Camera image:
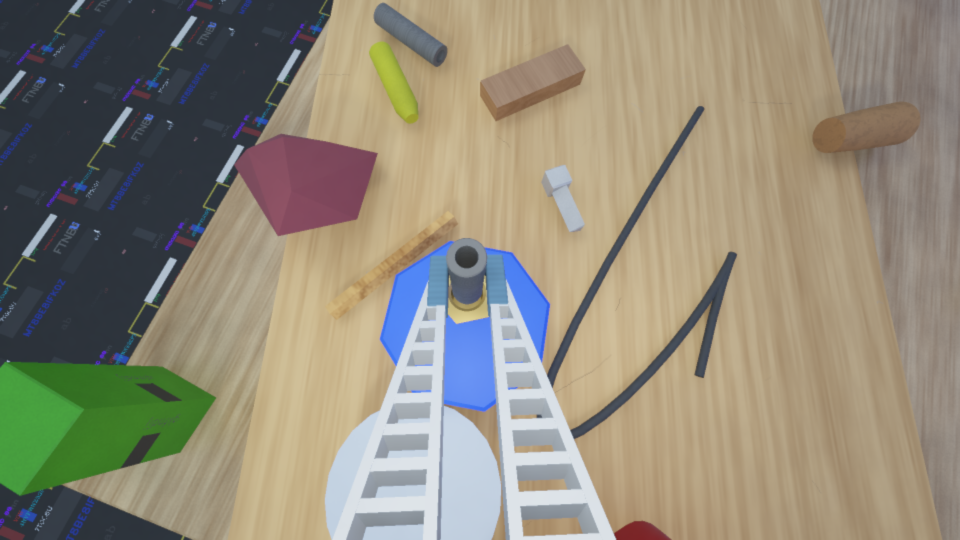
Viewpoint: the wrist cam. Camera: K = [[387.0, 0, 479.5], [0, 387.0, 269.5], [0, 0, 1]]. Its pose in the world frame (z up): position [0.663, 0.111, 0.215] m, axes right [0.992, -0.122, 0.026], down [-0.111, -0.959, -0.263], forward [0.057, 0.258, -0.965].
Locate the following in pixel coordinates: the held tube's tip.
(467, 289)
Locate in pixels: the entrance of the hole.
(467, 292)
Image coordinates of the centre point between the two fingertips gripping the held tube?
(466, 261)
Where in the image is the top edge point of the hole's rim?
(467, 276)
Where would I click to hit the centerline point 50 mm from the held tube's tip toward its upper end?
(466, 259)
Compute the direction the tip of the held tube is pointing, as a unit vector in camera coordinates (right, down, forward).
[-0.03, 0.26, 0.97]
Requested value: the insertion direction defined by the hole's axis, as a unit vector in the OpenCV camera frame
[-0.03, 0.26, 0.96]
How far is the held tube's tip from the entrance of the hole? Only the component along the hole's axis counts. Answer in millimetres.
Unclear when looking along the axis: roughly 0 to 9 mm. A look from the side would help.
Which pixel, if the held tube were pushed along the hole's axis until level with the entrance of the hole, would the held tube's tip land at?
(467, 291)
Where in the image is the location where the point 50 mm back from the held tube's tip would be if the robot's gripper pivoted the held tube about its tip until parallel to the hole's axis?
(466, 259)
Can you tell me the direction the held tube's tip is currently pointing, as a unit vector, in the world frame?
[0.00, 0.00, -1.00]
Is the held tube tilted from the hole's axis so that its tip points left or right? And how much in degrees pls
0.0°
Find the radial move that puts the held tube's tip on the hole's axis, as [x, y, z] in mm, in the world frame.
[-0.2, -0.2, 0.0]
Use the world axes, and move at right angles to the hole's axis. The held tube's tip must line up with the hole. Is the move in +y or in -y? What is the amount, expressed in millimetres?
-y, 0.2 mm
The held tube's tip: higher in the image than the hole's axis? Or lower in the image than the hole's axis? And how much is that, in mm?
higher, 0.3 mm
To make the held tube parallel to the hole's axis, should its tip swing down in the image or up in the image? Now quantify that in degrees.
down, 0.2°
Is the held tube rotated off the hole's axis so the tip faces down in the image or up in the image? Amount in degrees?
up, 0.2°
